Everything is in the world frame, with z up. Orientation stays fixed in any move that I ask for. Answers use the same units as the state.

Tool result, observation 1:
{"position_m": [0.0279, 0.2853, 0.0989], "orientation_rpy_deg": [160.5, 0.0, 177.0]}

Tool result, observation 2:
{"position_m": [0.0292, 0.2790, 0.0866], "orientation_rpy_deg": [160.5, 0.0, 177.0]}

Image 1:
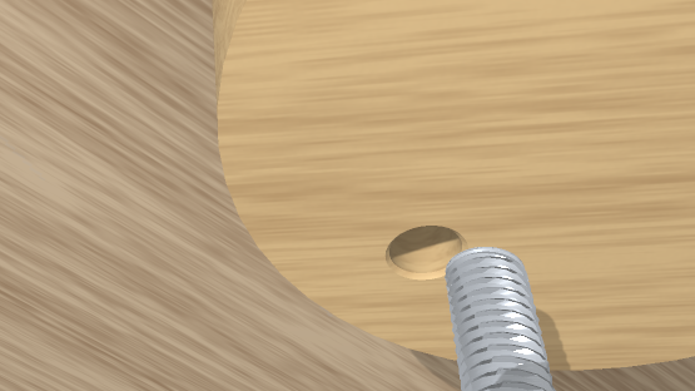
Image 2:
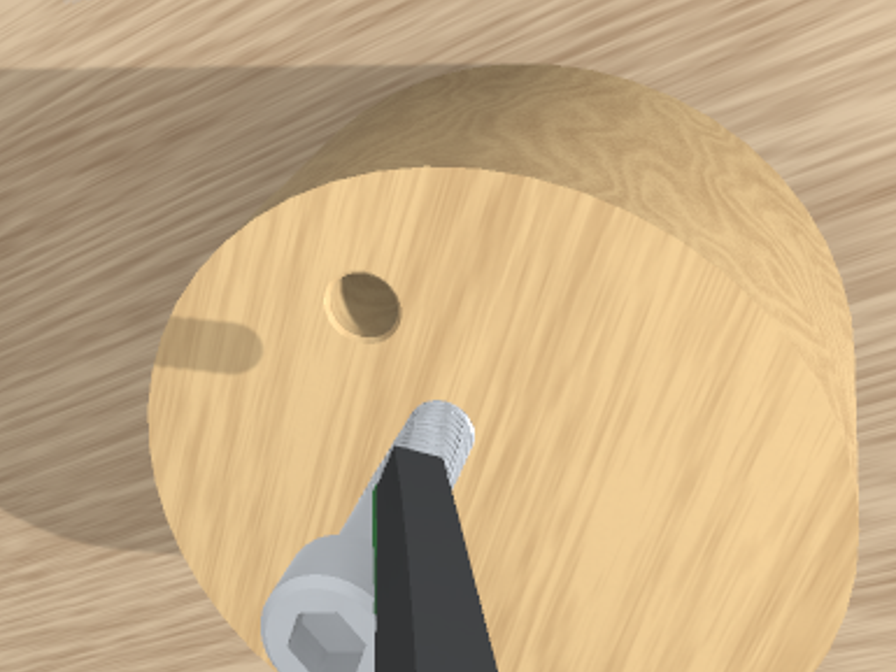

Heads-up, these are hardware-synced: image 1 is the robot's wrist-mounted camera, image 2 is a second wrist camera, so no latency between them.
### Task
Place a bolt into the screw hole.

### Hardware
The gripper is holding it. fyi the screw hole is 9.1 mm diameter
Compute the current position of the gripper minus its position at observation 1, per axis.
[0.0013, -0.0063, -0.0123]
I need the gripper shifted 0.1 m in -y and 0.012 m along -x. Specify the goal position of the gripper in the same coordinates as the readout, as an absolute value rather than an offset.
[0.0172, 0.1790, 0.0866]
